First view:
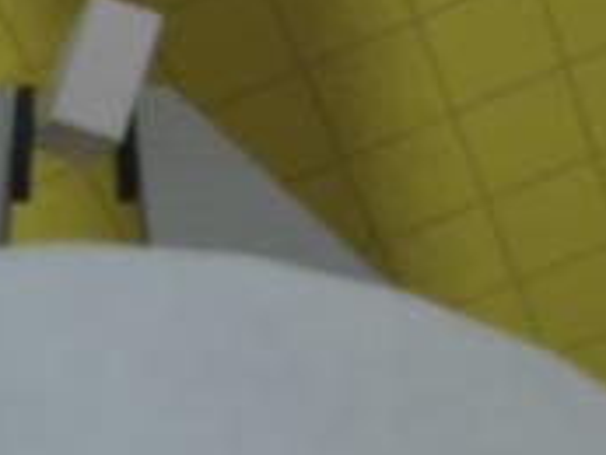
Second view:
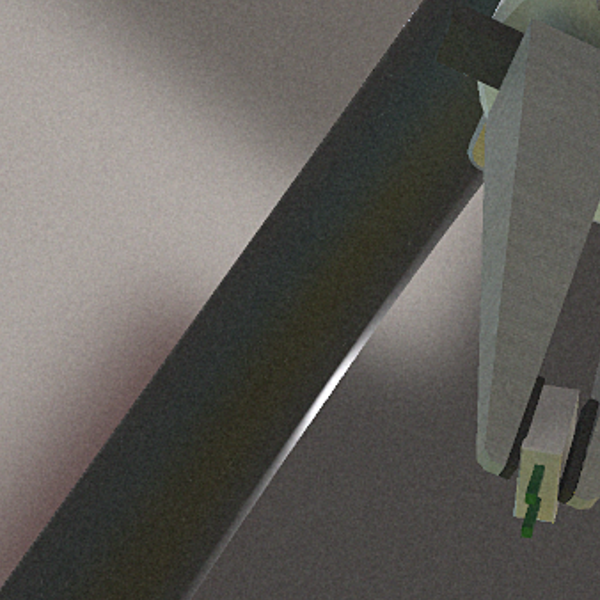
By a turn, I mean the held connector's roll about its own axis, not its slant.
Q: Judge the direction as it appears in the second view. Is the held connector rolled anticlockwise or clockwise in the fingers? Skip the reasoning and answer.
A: anticlockwise
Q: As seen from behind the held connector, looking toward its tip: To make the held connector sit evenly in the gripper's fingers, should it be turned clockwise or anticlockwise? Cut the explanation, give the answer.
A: anticlockwise
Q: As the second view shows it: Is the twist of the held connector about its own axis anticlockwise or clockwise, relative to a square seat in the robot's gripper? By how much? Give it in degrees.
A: 18° anticlockwise
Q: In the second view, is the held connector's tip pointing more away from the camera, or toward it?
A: toward
